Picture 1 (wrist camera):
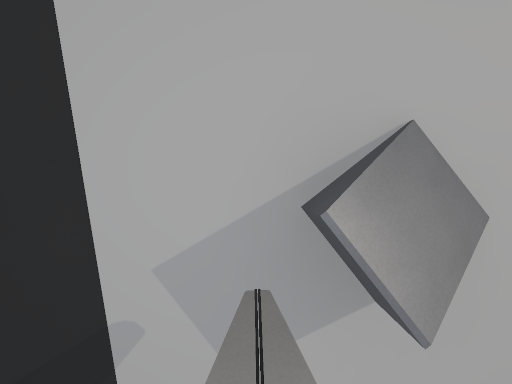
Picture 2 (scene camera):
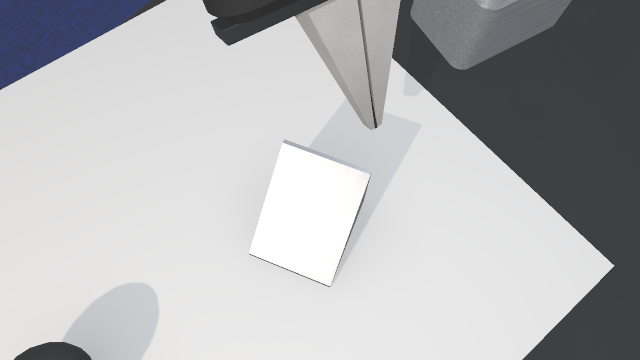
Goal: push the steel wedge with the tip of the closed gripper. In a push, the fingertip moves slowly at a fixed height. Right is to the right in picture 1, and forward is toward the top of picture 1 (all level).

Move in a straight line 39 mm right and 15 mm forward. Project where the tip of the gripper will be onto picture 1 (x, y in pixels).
(401, 242)

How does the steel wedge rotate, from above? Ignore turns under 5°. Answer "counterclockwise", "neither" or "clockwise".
neither

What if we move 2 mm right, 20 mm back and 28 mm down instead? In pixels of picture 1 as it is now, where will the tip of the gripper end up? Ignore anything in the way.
(263, 328)
